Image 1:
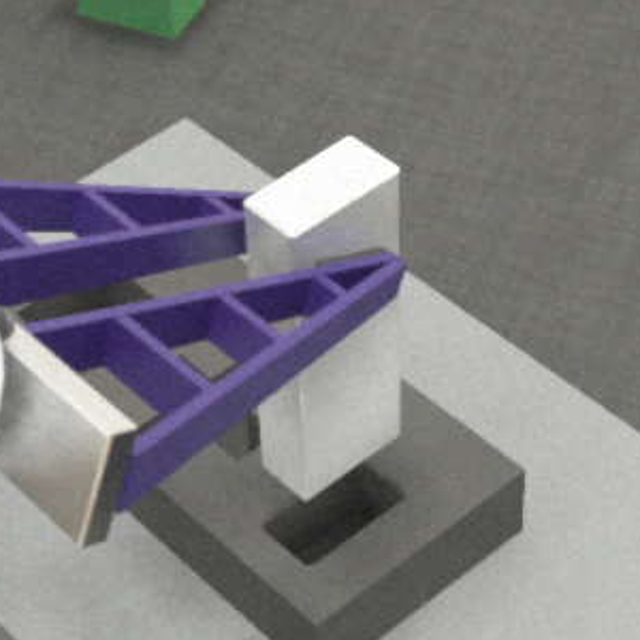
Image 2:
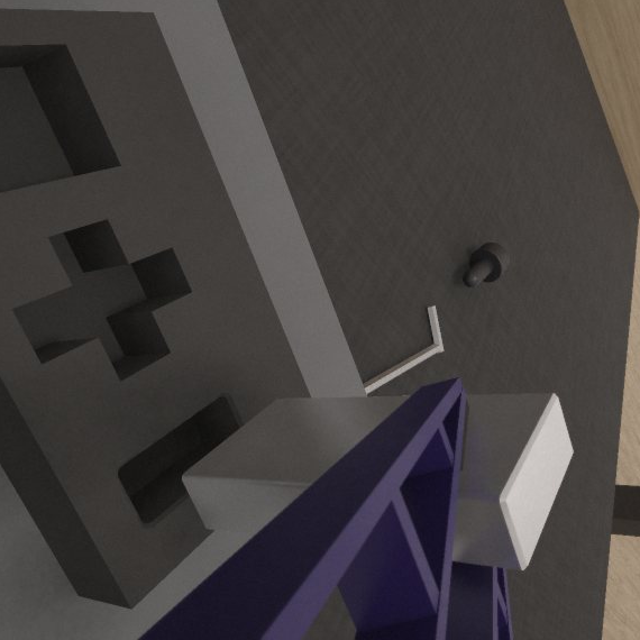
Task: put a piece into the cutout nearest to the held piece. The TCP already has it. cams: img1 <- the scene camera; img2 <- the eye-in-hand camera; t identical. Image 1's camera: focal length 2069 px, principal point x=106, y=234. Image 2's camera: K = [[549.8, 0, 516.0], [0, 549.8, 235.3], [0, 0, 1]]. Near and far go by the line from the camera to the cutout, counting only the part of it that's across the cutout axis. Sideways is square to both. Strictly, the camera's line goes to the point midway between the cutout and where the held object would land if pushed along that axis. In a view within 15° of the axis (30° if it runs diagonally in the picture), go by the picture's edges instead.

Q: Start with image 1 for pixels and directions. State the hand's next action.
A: It's lined up and straight, so push it straight in.
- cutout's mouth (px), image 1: x=333, y=509
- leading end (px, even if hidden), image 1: x=331, y=450
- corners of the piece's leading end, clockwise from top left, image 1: x=265, y=466, x=356, y=403, x=397, y=435, x=306, y=500
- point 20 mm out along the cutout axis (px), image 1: x=330, y=446
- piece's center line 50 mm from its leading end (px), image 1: x=325, y=276
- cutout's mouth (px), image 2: x=190, y=455
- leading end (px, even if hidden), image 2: x=244, y=458
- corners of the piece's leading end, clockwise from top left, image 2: x=182, y=476, x=276, y=400, x=295, y=443, x=206, y=525
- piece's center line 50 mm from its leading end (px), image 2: x=427, y=467
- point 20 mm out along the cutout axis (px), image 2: x=247, y=458
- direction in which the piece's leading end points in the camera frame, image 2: [-0.90, 0.14, 0.42]
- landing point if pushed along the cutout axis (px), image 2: x=190, y=455
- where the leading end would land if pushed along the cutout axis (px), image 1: x=333, y=509
